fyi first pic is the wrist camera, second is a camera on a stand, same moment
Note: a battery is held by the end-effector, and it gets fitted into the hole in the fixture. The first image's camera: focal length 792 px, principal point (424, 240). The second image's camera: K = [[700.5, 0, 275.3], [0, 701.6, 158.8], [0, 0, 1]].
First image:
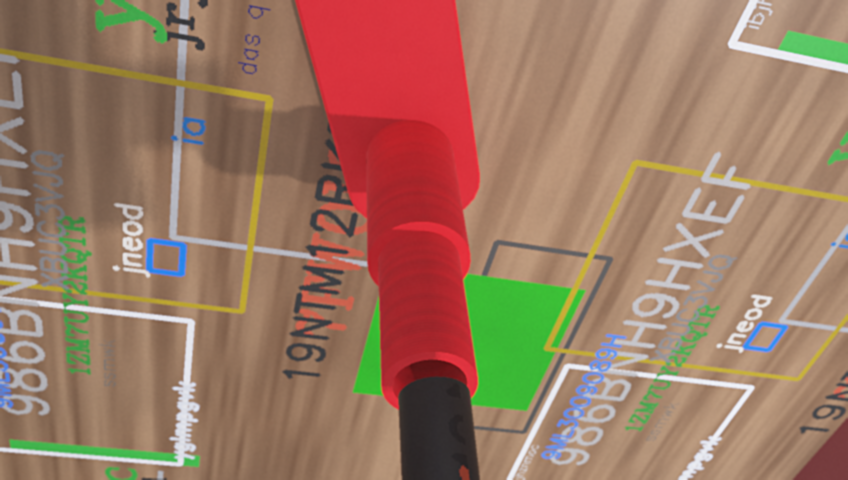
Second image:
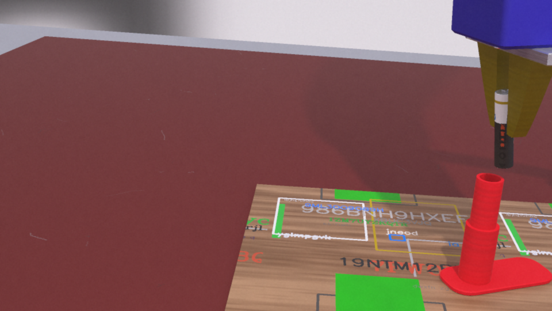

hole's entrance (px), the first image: (429, 385)
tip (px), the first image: (434, 394)
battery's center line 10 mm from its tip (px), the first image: (439, 457)
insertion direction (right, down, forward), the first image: [-0.06, -0.63, 0.77]
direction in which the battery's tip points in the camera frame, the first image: [-0.06, -0.74, 0.67]
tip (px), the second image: (503, 165)
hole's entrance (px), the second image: (490, 178)
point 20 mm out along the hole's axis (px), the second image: (495, 145)
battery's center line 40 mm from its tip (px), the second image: (504, 98)
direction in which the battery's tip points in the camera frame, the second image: [0.11, 0.92, 0.38]
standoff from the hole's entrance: 7.6 mm
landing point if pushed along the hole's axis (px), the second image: (501, 177)
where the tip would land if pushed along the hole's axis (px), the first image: (430, 355)
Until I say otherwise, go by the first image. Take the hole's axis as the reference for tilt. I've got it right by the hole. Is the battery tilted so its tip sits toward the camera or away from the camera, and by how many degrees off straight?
Tip toward the camera, 9°
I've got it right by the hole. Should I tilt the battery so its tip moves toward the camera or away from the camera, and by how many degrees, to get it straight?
Tip away from the camera, 9°
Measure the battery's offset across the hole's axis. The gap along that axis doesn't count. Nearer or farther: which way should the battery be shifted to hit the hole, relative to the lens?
Farther
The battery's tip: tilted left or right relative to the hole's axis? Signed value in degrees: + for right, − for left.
1
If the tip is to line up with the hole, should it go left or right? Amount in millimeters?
left, 0.5 mm
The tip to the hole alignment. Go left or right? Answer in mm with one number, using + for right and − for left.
-0.5
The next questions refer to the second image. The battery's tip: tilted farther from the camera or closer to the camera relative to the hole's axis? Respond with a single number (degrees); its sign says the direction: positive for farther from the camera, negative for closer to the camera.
4
